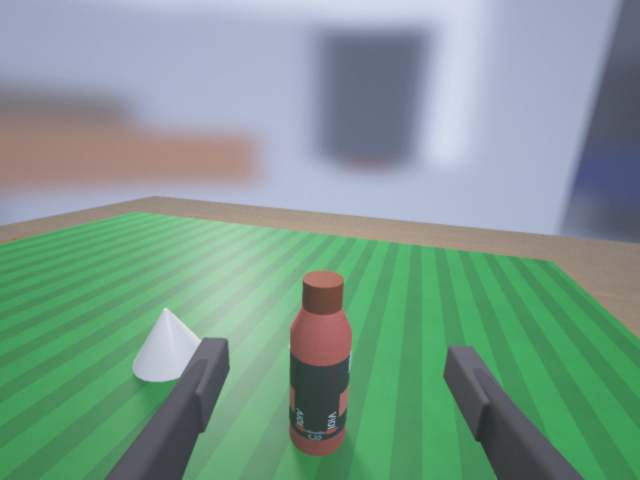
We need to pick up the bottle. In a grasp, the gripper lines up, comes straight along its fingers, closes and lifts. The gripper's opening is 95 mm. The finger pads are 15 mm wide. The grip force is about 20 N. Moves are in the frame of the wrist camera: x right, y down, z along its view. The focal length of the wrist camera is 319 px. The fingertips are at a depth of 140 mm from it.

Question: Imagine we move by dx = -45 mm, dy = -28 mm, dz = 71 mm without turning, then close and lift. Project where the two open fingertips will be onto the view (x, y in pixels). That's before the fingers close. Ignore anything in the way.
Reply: (192, 274) and (335, 279)

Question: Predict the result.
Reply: A finger hits the bottle on the way in.
